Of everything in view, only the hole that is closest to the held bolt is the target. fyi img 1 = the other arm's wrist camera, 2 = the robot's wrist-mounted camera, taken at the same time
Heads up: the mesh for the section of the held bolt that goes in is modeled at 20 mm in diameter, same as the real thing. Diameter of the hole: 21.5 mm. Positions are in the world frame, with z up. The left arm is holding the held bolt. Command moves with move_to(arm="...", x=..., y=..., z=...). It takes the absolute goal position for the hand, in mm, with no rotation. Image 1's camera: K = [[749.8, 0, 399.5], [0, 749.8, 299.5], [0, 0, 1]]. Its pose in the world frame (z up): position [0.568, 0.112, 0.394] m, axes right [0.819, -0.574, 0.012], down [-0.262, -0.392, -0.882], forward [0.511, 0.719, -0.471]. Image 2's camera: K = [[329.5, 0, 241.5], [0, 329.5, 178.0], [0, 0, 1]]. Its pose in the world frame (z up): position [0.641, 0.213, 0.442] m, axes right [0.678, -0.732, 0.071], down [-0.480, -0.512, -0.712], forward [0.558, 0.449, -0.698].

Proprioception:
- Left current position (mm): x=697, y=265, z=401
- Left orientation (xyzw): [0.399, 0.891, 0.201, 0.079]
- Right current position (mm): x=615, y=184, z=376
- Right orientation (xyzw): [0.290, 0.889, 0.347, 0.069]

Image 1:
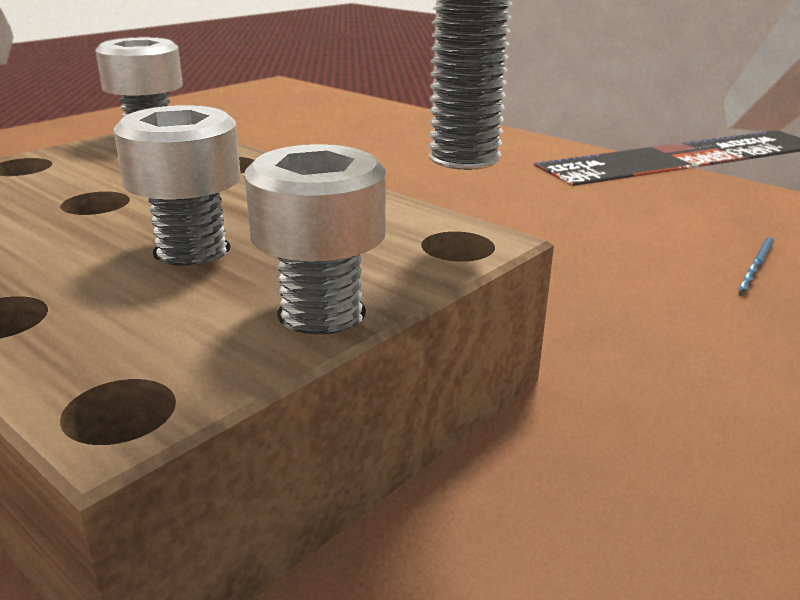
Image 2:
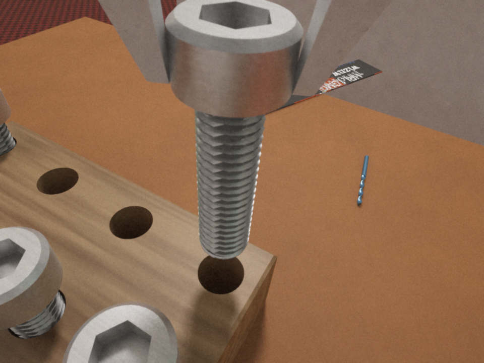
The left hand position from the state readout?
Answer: x=697, y=265, z=401
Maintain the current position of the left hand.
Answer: move_to(arm="left", x=697, y=265, z=401)
